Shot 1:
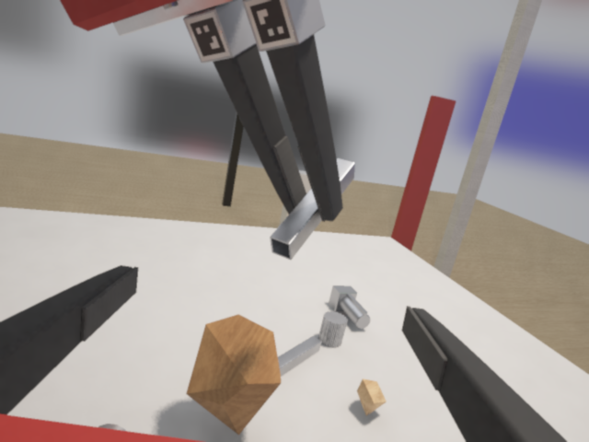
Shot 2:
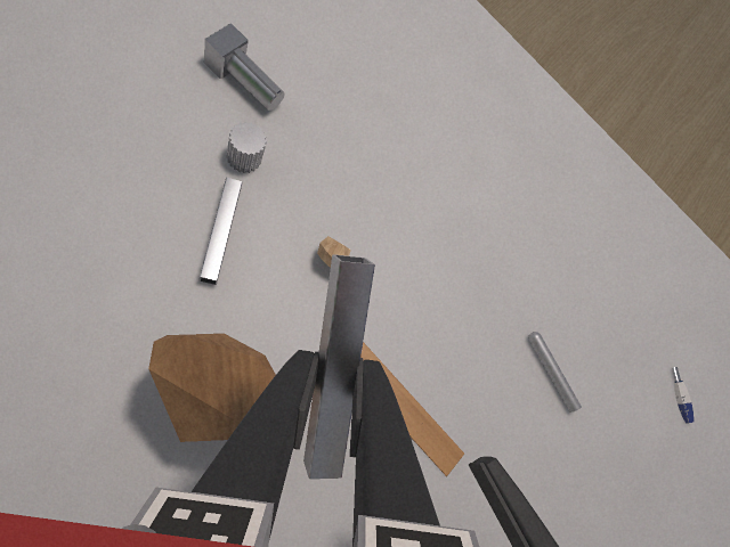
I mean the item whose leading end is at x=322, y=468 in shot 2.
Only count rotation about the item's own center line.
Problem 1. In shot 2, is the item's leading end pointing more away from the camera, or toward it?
away
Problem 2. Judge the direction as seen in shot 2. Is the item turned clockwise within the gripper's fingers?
no
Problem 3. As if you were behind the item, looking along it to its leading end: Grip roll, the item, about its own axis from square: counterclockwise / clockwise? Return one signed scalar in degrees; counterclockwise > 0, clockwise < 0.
+16.3
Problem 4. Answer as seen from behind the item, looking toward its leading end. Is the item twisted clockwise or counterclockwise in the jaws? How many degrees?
counterclockwise, 16.3°
